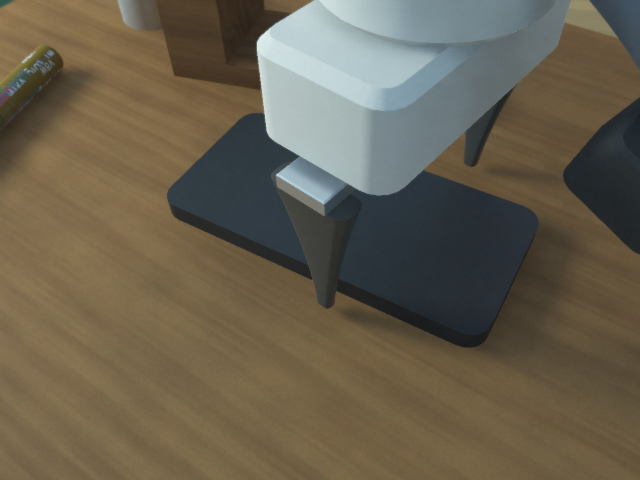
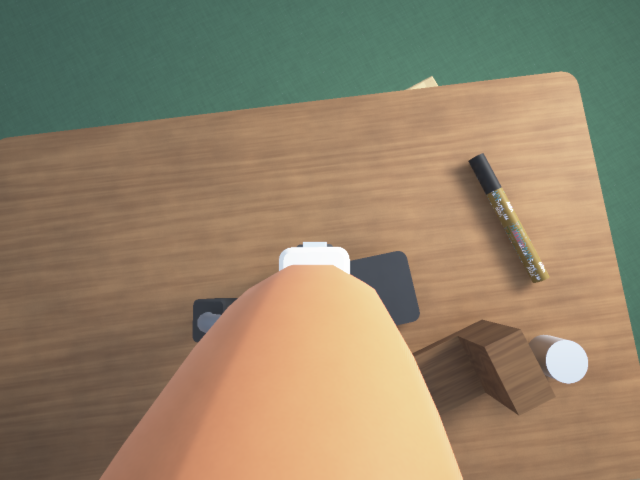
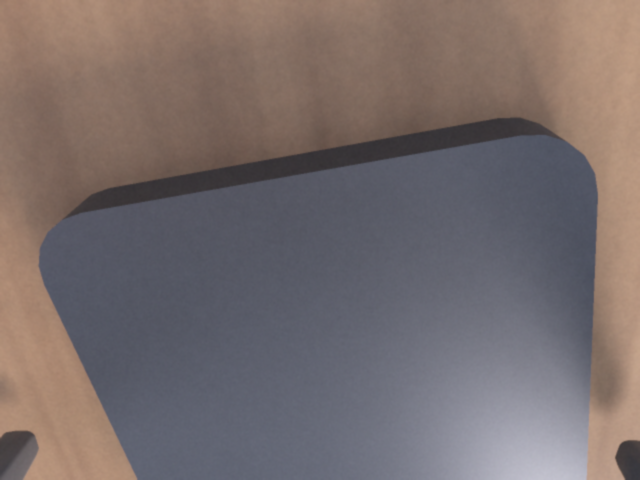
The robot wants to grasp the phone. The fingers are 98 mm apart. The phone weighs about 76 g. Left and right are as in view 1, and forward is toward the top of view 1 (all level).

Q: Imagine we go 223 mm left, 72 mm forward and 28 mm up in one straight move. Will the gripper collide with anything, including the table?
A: No.
